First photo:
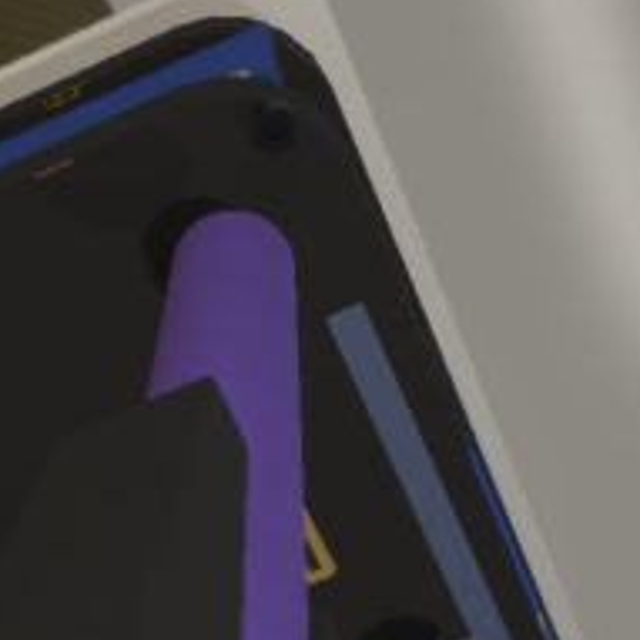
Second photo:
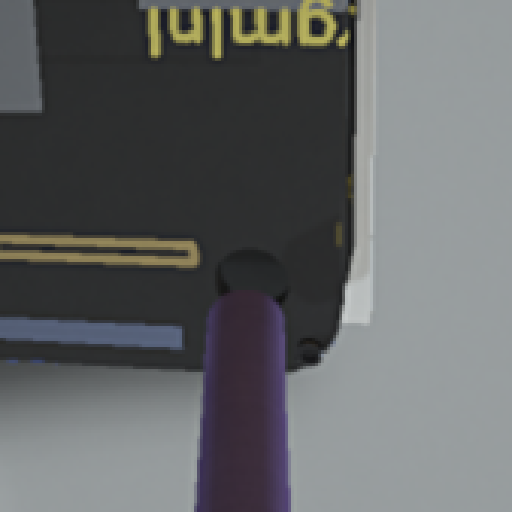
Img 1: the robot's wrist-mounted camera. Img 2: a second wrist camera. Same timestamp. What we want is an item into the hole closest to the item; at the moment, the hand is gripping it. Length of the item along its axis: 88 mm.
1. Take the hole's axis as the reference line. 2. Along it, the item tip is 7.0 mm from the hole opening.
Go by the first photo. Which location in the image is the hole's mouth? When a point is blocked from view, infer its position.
[200, 253]

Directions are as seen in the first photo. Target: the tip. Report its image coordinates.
[233, 270]

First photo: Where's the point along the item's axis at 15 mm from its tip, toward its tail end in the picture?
[229, 323]

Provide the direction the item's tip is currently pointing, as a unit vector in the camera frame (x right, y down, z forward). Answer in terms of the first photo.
[0.01, -0.48, 0.88]

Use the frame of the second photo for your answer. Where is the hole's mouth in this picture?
[251, 282]

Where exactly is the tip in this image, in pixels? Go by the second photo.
[245, 322]

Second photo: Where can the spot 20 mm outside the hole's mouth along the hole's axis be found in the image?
[230, 345]

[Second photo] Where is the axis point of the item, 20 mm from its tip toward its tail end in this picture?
[244, 391]

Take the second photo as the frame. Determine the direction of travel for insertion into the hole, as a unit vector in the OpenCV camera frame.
[0.07, -0.49, 0.87]

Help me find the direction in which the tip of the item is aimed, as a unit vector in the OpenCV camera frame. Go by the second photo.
[-0.08, -0.49, 0.87]

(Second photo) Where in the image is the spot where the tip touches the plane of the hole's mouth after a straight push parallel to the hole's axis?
[252, 301]

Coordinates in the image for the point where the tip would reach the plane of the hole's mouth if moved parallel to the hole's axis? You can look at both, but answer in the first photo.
[231, 240]

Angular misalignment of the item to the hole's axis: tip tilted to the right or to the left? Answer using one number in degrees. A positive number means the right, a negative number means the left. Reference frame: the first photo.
3.2

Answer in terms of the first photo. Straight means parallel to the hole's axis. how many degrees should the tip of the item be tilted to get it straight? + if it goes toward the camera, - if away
+8.1°

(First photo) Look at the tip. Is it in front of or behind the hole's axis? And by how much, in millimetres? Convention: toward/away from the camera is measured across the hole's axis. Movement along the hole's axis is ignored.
1 mm in front

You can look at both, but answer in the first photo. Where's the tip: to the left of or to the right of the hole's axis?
right

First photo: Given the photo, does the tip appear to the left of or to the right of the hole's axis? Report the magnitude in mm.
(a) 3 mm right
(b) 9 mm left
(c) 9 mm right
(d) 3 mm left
a

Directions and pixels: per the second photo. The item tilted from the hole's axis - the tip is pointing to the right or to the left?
left
